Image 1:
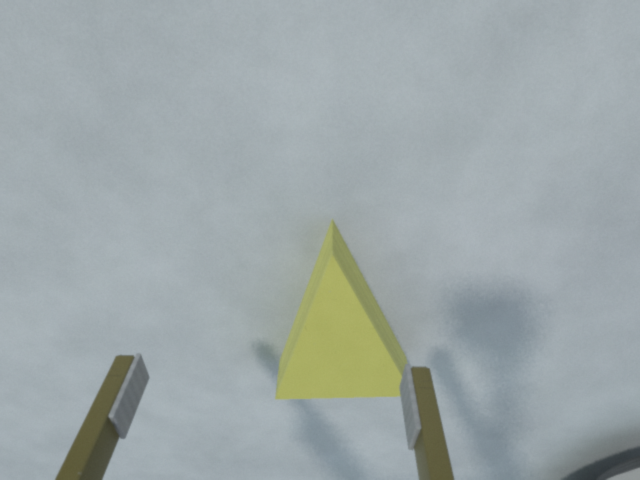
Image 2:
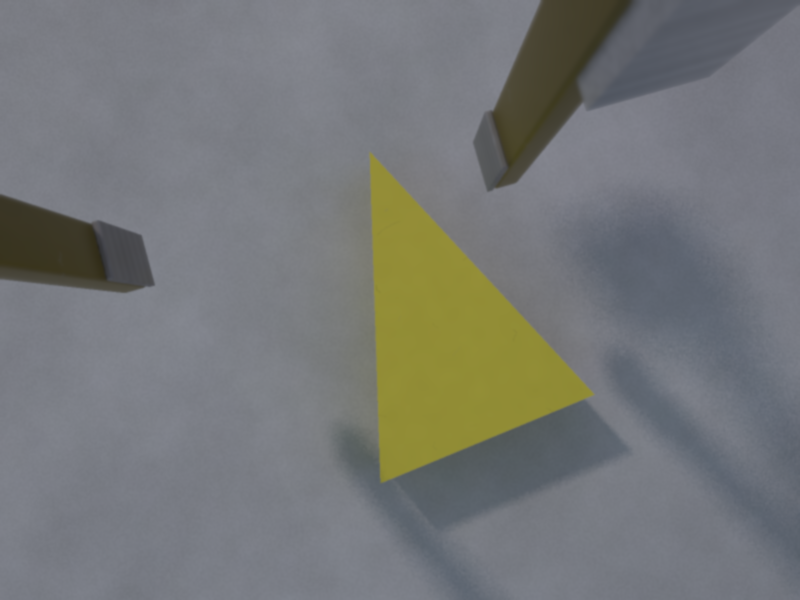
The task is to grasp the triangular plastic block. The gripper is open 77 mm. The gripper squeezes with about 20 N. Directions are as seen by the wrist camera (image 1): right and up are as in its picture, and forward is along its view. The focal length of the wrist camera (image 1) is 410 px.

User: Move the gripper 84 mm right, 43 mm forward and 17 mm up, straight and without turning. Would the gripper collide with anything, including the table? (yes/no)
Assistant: yes
